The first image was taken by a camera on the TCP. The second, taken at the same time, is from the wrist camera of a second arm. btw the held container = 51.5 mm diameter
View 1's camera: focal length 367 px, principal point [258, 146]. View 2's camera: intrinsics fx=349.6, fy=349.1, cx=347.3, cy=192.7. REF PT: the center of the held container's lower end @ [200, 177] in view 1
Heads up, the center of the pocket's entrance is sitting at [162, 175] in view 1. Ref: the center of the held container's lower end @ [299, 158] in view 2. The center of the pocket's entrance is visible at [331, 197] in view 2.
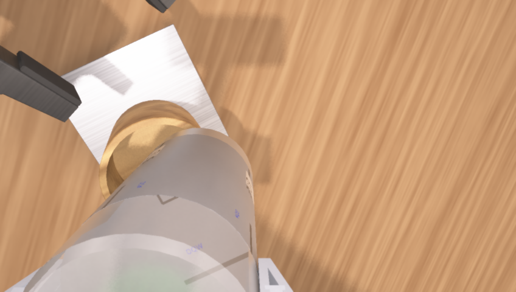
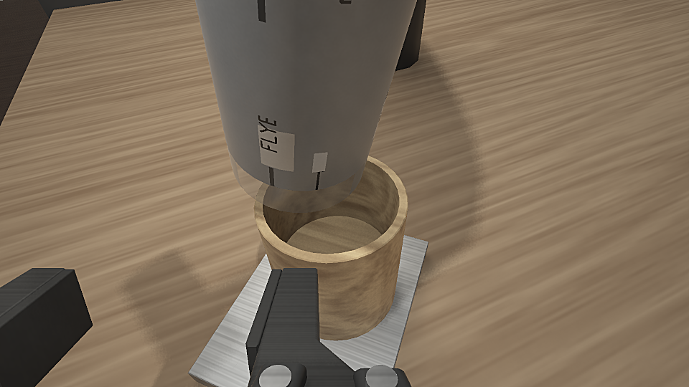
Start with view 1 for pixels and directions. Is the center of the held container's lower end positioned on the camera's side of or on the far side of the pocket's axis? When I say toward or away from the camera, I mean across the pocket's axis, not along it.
Far side
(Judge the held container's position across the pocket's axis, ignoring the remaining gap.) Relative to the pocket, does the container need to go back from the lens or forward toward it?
Forward toward the lens, 3.8 mm.
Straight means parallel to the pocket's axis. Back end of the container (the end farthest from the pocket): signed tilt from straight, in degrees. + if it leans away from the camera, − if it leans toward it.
-4°
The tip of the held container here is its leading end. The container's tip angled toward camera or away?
away
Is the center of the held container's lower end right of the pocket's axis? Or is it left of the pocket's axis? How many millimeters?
Right, 17.6 mm
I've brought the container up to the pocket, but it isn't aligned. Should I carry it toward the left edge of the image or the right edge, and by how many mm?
The left edge, 17.6 mm
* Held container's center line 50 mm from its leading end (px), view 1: [184, 222]
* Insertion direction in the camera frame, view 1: [-0.29, -0.25, 0.92]
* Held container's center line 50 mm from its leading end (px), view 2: [305, 47]
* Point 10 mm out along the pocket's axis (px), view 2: [329, 178]
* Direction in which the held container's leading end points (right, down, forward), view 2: [-0.15, 0.53, 0.83]
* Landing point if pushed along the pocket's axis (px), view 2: [301, 175]
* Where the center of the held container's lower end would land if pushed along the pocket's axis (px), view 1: [198, 172]
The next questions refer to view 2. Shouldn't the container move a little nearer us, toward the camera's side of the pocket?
Yes
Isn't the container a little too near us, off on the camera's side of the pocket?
No
